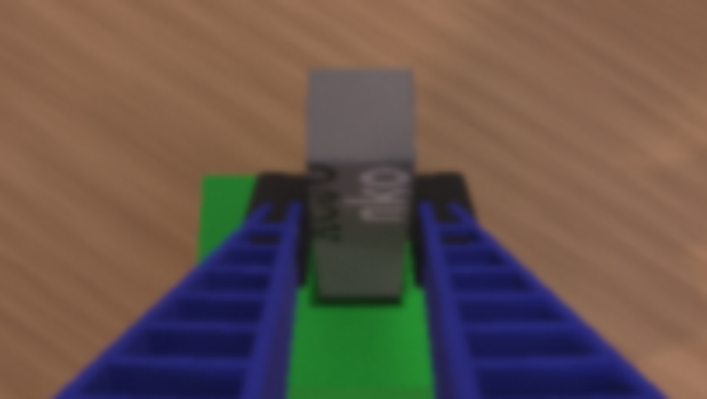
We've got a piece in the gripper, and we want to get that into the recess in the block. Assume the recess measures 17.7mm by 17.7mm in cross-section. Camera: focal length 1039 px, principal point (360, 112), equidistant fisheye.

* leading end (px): (360, 259)
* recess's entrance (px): (358, 261)
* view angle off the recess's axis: 20°
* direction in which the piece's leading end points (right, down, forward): [0.00, 0.46, 0.89]
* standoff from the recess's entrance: 1 mm
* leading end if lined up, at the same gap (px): (358, 259)
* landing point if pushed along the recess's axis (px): (360, 261)
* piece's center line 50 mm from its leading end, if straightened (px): (360, 151)
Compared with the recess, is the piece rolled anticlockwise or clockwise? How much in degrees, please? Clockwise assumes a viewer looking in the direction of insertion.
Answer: 0°
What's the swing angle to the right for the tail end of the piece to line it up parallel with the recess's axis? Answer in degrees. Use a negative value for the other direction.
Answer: 0
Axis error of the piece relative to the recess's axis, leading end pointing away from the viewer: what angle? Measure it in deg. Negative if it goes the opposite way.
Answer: 0
